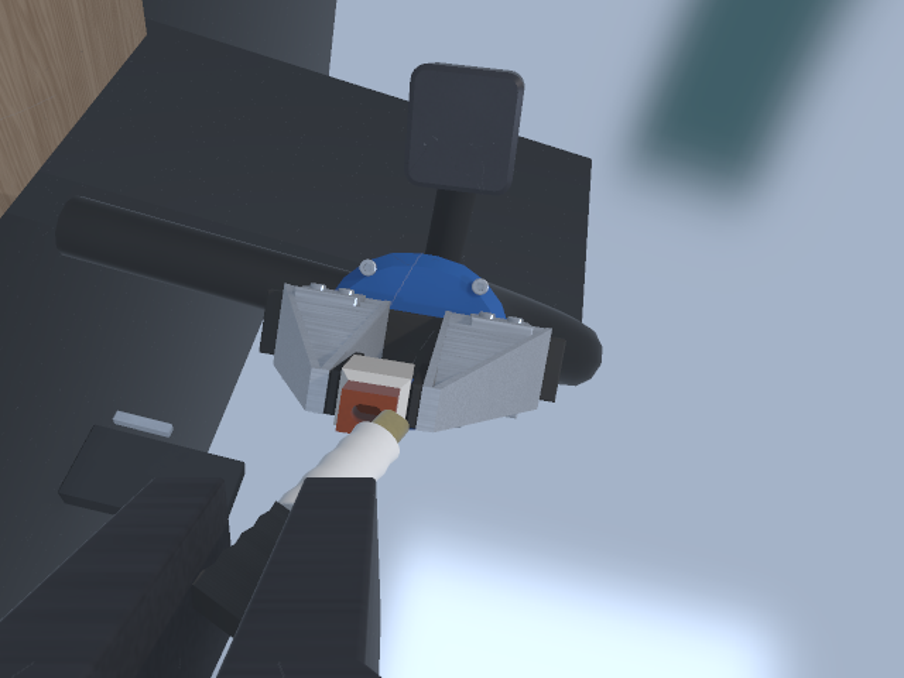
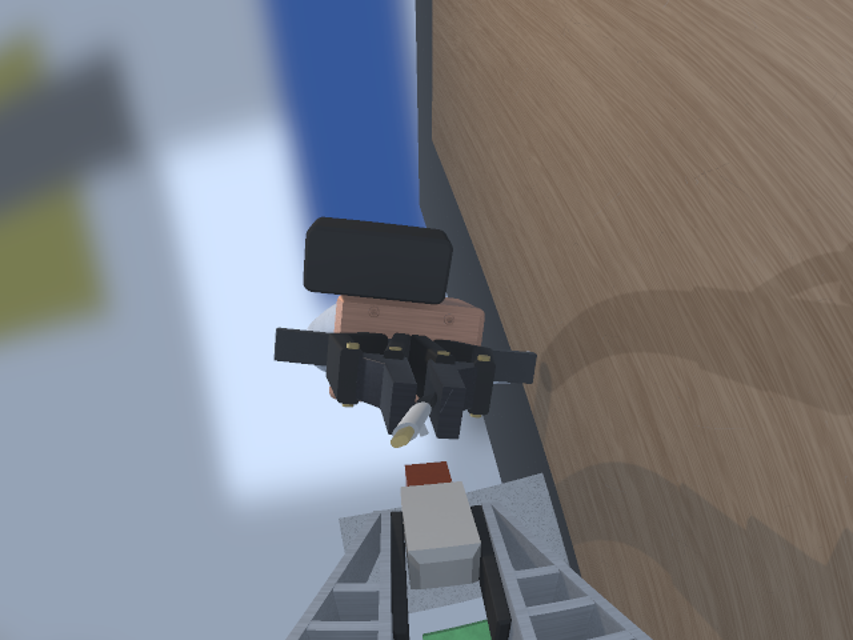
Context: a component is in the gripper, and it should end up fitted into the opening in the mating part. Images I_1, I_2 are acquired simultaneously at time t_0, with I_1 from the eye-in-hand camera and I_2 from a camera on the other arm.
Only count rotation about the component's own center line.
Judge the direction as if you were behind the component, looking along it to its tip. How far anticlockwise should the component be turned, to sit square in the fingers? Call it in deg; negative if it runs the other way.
31
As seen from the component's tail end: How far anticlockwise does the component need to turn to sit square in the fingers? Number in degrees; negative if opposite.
31
